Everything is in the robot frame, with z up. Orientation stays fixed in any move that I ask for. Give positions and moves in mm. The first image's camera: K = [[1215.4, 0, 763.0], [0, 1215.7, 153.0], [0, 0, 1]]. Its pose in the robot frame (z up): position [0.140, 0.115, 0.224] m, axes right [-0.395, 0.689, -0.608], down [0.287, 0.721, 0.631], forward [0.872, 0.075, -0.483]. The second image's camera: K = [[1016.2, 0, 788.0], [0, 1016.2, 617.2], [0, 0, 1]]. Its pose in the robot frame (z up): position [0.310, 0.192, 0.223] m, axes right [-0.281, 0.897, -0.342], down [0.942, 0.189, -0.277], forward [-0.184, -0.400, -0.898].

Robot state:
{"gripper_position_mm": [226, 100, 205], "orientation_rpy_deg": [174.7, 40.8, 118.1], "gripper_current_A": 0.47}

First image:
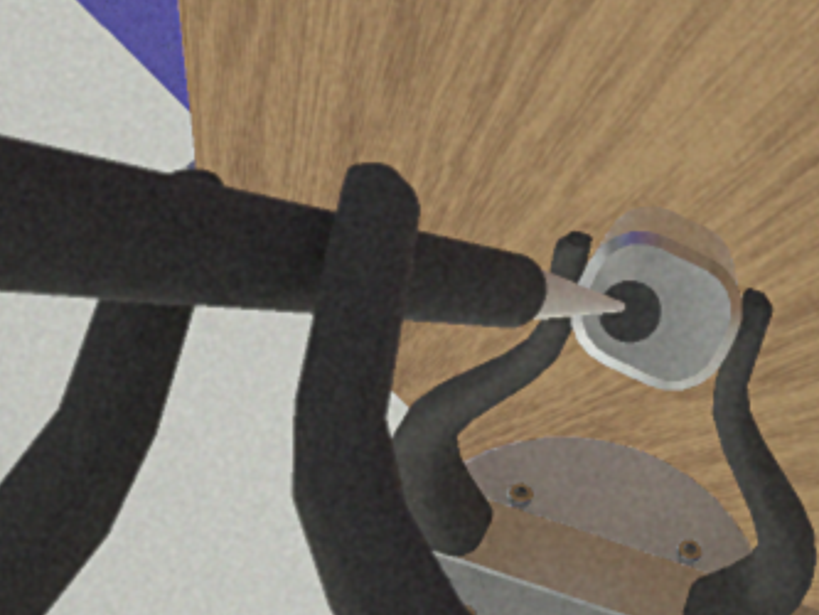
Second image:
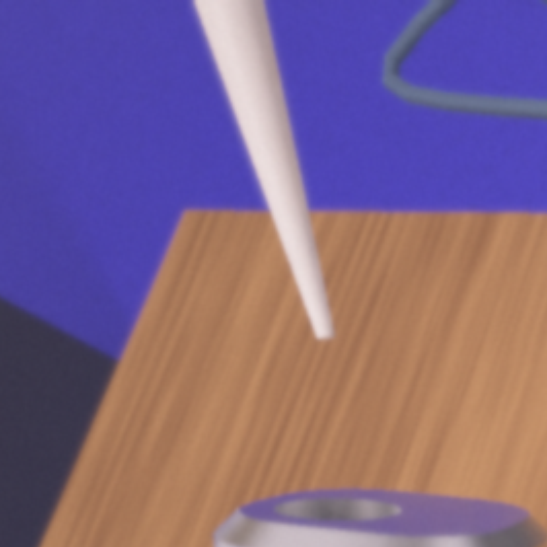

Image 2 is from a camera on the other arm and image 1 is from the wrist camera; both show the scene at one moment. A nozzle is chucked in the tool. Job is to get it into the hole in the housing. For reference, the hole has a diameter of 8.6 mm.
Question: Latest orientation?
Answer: [174.7, 40.8, 118.1]
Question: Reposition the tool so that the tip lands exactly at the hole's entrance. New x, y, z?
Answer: [237, 102, 201]
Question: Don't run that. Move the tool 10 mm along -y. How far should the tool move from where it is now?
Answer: [0, -10, 0]
